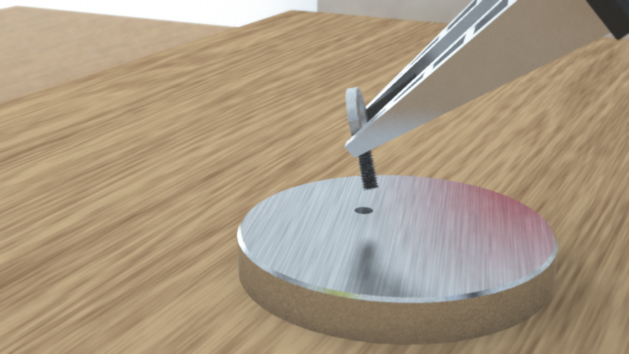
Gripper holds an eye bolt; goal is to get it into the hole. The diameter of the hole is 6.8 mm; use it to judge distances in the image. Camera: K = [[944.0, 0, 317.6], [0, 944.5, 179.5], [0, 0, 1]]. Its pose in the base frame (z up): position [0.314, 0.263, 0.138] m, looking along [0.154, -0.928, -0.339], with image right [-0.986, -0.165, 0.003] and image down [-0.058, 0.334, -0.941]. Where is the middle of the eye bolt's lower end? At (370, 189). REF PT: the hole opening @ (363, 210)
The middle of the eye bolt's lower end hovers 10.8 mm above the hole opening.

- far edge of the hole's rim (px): (363, 207)
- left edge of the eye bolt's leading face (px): (362, 190)
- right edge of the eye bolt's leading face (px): (379, 187)
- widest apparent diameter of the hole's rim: 19 px
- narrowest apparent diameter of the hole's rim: 7 px
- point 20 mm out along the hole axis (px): (364, 156)
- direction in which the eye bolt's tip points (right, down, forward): [0.18, 0.98, 0.07]
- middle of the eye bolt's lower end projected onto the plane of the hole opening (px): (370, 218)

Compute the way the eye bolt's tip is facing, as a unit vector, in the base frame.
[-0.22, 0.23, -0.95]

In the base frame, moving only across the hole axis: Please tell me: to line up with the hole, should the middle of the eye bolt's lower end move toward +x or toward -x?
+x

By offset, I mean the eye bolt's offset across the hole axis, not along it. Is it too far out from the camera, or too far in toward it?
Too far in toward the camera, 7.2 mm.

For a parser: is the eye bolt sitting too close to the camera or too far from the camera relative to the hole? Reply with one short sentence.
It is too close to the camera.

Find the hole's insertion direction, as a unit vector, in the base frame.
[0.00, 0.00, -1.00]

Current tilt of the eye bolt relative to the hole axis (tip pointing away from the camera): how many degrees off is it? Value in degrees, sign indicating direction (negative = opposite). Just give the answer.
-15

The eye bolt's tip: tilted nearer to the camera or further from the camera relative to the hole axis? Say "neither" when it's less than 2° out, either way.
nearer
